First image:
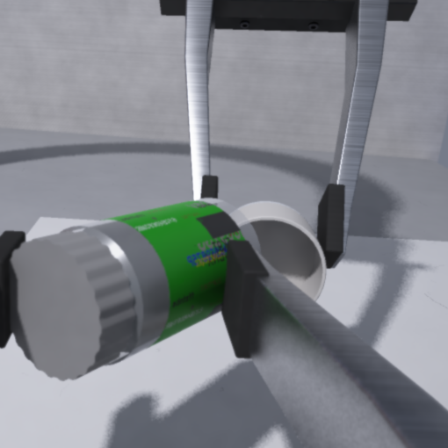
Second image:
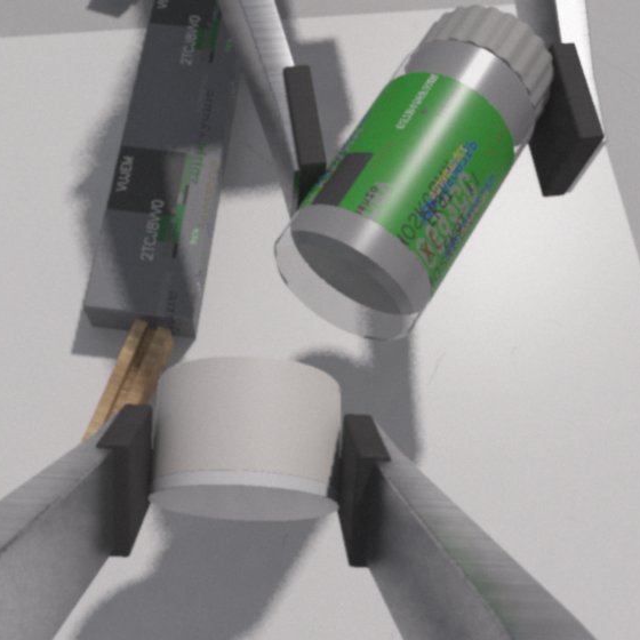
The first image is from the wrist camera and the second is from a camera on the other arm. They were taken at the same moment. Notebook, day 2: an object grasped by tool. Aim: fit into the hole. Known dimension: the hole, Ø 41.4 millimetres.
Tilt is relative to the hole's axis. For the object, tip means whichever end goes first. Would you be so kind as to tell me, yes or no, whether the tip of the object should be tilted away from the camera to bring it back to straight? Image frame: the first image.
No
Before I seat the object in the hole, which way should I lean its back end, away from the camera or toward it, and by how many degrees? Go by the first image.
Away from the camera, by 3 degrees.
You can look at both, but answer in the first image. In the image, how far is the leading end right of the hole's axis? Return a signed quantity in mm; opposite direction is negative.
-18.9
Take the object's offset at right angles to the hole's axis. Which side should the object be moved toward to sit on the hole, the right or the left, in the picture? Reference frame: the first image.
right
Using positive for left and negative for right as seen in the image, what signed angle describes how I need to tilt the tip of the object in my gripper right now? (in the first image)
30°
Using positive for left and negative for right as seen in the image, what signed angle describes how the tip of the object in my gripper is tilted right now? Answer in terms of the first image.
-30°
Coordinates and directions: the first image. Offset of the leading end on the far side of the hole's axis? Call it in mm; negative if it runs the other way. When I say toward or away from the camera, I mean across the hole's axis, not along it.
-13.7
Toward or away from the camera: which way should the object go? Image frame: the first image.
Away from the camera
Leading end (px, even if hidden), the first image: (214,251)
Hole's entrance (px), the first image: (266,272)
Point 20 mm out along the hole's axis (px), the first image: (268,290)
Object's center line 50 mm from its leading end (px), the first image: (120,285)
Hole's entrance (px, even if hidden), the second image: (249,388)
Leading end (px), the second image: (338,294)
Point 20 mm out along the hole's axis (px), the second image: (253,313)
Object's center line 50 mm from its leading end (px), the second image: (438,142)
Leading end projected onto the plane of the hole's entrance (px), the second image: (337,374)
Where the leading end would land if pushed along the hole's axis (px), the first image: (217,236)
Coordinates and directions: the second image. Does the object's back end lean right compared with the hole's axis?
Yes
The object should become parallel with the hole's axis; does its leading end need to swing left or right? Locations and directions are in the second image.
Right
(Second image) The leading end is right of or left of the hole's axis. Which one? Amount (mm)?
Right, 20.4 mm
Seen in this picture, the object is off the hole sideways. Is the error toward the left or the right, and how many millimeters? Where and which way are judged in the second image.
Toward the right, 20.4 mm
